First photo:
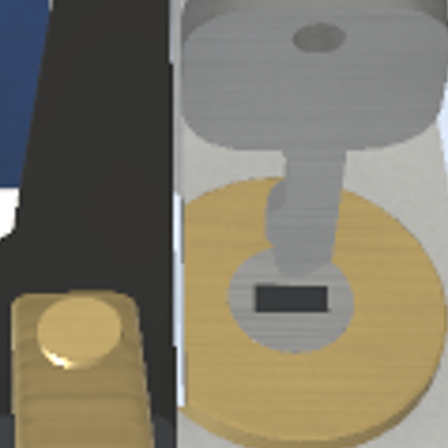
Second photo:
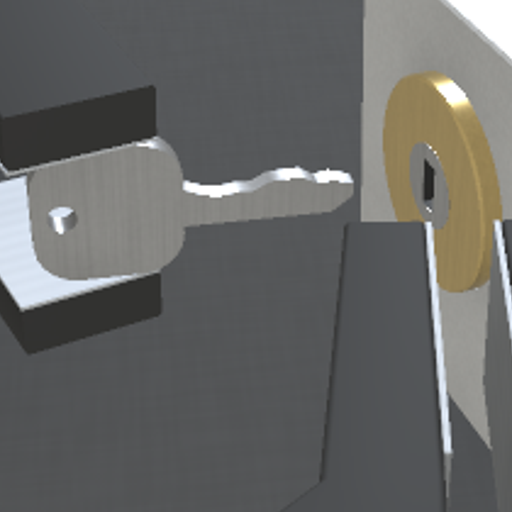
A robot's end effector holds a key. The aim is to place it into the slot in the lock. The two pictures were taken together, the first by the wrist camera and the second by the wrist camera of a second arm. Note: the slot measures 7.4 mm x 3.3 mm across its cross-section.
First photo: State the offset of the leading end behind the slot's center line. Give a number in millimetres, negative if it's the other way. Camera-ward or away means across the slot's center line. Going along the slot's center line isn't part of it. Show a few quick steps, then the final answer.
The first photo: leading end at [293, 264], slot at [290, 298]
The second photo: leading end at [350, 184], slot at [428, 186]
Let g be the gap along the axis, d the offset away from the first photo's camera, and s the offset to the right in the first photo
s ≈ -0.4 mm
In the first photo it looks 3.3 mm out along the axis: 0.57 g + 0.82 d = 3.3
In the second photo it looks 10.7 mm out along the axis: 0.92 g - 0.26 d + 0.29 s = 10.7
Solving: g = 10.8 mm, d = -3.5 mm
So: -3.5
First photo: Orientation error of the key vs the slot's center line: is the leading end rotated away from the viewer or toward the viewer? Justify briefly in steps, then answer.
If it were straight, the key would be seen about 36° from end-on
It's seen about 27° from end-on
Its back end leans 36 - 27 = 9° toward the viewer, so its leading end points away from the viewer
So: Away
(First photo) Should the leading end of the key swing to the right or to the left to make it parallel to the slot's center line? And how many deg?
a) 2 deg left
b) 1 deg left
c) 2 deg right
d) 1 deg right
a
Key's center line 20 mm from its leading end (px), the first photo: [303, 157]
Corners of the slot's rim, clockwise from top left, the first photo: [253, 284], [326, 286], [328, 313], [254, 311]
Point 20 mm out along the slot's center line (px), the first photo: [312, 175]
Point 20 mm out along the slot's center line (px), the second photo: [299, 218]
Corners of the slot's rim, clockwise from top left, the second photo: [424, 158], [435, 169], [432, 213], [422, 201]
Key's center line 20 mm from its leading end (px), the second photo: [211, 198]
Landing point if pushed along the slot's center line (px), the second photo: [418, 168]
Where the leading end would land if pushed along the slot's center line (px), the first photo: [282, 326]
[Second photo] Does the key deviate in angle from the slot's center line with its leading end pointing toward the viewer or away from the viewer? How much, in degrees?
5 deg toward
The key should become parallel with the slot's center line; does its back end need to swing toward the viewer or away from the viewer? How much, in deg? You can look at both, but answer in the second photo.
5 deg toward
